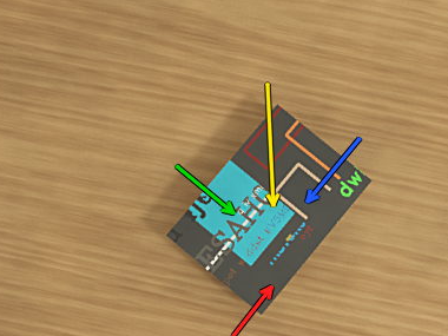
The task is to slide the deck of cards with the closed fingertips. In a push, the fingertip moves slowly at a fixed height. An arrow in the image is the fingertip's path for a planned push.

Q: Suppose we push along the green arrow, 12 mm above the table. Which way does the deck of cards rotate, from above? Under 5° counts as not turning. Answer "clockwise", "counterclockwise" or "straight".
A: counterclockwise
